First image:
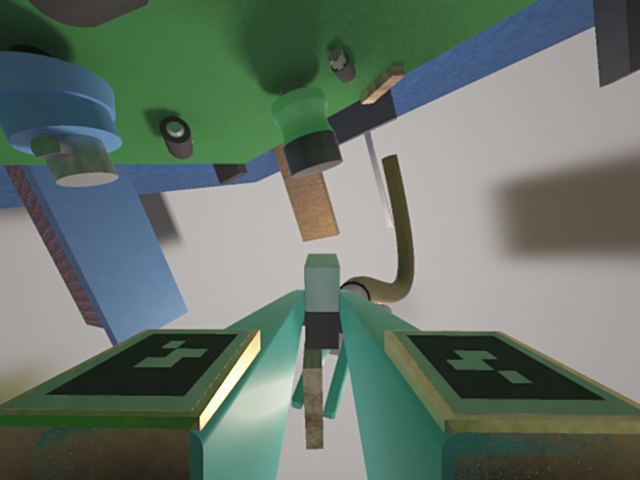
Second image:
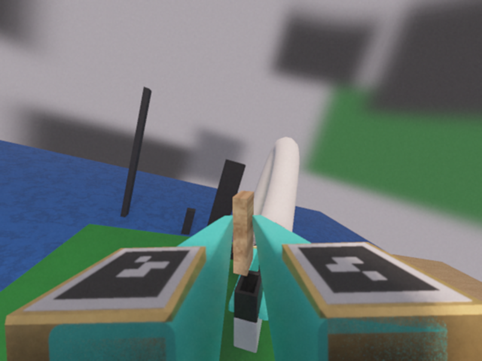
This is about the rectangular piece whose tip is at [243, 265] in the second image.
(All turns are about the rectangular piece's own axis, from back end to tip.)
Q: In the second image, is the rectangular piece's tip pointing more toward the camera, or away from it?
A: Away
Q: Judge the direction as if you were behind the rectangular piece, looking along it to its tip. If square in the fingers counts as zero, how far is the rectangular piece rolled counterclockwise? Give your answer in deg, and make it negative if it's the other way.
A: -17
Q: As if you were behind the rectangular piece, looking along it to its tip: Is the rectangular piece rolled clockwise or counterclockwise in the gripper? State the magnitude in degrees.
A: Clockwise, 17°
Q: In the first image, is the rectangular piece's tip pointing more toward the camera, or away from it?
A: Toward
